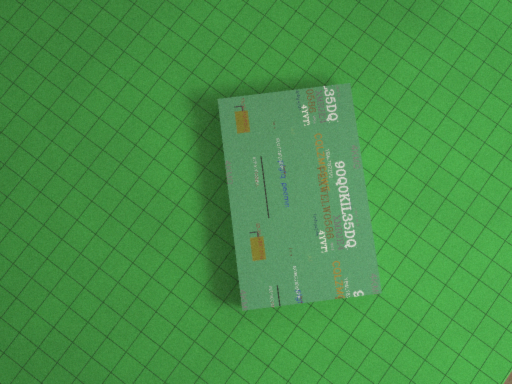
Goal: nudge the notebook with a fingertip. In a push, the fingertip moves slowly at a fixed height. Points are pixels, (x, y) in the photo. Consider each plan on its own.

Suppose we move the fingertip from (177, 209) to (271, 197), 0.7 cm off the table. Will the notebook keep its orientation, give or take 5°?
Yes.

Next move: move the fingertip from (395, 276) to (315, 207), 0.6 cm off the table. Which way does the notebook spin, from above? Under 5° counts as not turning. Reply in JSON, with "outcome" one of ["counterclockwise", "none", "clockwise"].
{"outcome": "clockwise"}

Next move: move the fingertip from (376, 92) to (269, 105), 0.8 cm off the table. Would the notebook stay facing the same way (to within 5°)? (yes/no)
no

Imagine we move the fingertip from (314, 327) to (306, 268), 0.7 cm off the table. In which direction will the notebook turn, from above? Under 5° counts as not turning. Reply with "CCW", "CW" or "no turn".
no turn

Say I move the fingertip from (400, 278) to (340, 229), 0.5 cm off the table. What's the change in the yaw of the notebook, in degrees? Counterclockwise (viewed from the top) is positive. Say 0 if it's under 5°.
-13

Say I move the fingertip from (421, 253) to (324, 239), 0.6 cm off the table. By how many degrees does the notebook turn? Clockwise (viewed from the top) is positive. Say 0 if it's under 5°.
19

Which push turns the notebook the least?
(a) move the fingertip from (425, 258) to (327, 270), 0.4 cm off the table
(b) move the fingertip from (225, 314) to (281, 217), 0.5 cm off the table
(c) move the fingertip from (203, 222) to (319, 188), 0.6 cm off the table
(c)
